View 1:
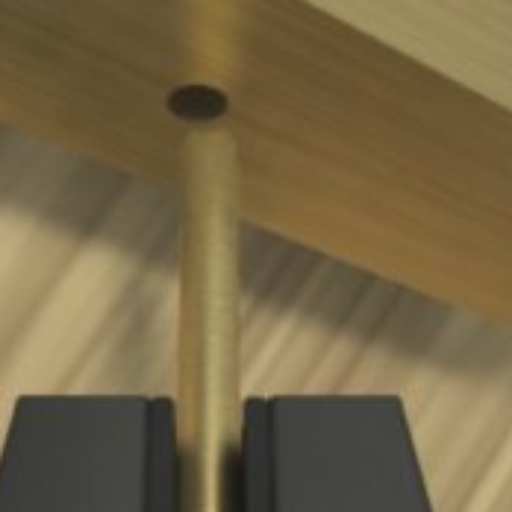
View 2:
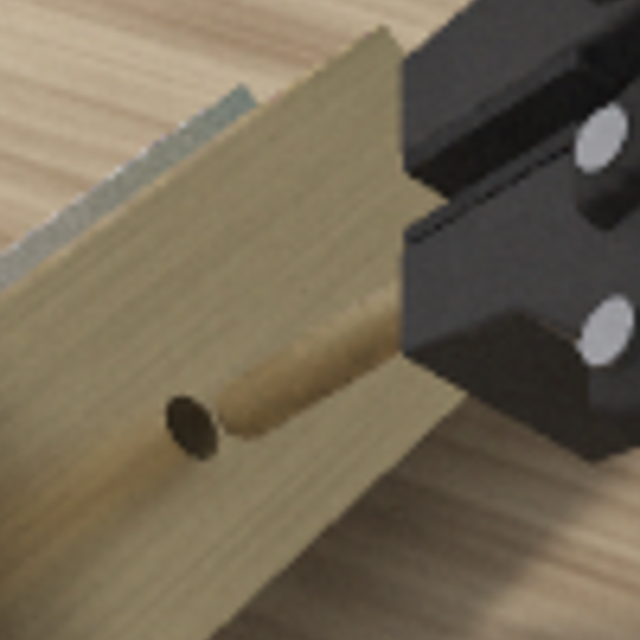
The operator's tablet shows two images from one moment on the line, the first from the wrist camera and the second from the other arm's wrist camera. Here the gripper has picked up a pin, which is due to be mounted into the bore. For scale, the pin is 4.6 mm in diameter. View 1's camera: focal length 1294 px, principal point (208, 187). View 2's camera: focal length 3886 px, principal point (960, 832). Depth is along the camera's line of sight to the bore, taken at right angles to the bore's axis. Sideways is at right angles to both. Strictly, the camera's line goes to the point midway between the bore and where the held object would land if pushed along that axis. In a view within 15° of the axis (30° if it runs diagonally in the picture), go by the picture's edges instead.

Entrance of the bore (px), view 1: (197, 103)
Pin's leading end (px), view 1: (209, 130)
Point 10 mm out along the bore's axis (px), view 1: (196, 205)
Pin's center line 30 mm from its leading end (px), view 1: (208, 473)
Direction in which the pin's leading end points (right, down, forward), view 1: [0.00, -0.84, 0.55]
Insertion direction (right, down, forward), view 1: [0.00, -0.84, 0.55]
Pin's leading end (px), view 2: (226, 421)
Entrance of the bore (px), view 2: (192, 427)
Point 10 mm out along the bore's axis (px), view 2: (284, 371)
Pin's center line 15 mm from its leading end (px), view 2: (366, 336)
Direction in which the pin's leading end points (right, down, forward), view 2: [-0.77, 0.35, 0.53]
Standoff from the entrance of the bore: 0.0012 m
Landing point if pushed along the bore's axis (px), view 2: (215, 427)
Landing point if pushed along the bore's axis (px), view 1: (209, 119)
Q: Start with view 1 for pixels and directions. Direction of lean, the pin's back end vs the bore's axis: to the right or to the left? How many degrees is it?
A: 0°
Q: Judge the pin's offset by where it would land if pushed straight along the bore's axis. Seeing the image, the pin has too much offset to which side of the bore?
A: The right
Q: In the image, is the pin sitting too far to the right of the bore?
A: Yes
